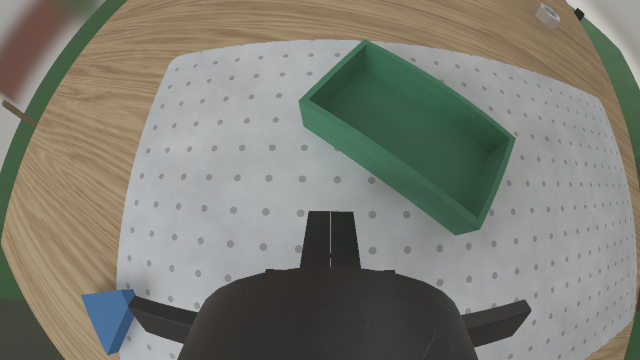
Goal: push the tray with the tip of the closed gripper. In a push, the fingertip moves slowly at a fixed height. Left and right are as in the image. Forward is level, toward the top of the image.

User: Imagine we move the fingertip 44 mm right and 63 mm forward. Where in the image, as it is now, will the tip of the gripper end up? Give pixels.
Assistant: (403, 111)

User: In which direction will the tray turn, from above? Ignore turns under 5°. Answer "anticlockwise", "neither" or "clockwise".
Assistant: clockwise

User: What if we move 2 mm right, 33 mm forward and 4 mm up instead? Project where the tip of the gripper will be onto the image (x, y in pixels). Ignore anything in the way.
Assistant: (333, 156)

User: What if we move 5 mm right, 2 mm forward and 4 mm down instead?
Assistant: (341, 218)

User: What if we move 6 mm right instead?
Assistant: (343, 221)
